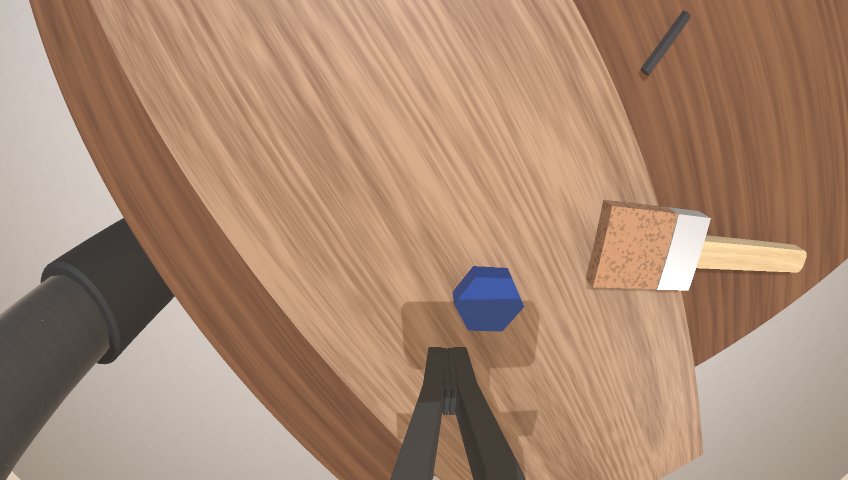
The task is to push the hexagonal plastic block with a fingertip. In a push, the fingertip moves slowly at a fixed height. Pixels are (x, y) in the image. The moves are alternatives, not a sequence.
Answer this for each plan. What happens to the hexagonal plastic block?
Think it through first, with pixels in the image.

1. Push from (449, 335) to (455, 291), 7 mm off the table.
Center of mass: (488, 299)
Looking along the push, its line passes 19 mm left of the center of mass.
Pushing on the left turns it clockwise.
Answer: It slides, and turns clockwise by about 25° (seen from above).

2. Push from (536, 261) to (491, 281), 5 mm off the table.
Center of mass: (488, 299)
Looking along the push, its line passes 9 mm right of the center of mass.
Pushing on the right turns it counterclockwise.
Answer: It slides, and turns counterclockwise by about 25° (seen from above).

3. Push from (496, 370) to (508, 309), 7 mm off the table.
Center of mass: (488, 299)
Looking along the push, its line passes 13 mm right of the center of mass.
Pushing on the right turns it counterclockwise.
Answer: It slides, and turns counterclockwise by about 20° (seen from above).
